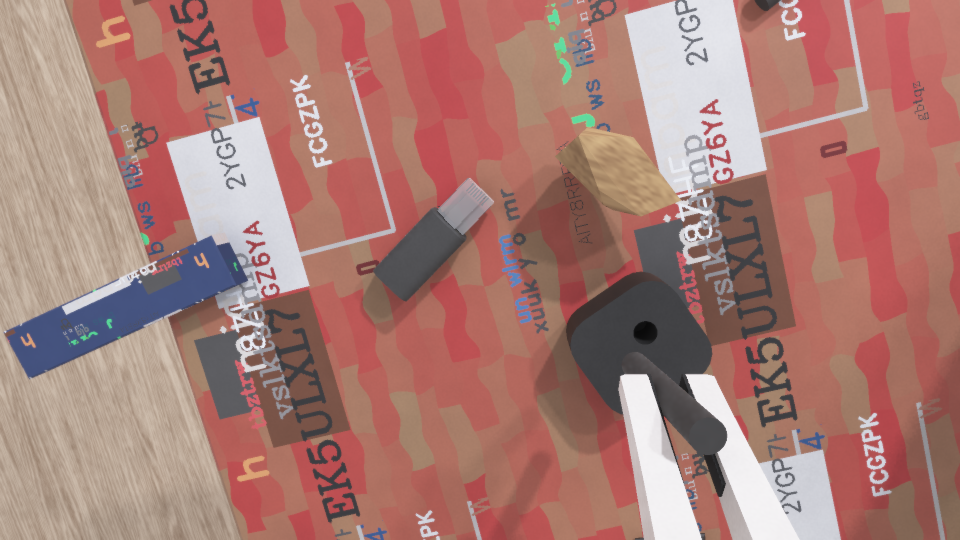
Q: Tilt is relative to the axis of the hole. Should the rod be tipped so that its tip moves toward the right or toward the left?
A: Its tip should move toward the right.

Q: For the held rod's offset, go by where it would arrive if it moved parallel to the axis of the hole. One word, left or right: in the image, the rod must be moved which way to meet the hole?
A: right

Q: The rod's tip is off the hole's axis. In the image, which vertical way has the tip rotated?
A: Down

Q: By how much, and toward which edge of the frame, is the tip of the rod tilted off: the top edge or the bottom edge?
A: 4° toward the bottom edge

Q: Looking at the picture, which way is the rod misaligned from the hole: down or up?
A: Down

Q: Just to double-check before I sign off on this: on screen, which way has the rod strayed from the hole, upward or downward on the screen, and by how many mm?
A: Downward, 3.5 mm

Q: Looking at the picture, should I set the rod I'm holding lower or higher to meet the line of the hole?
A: higher
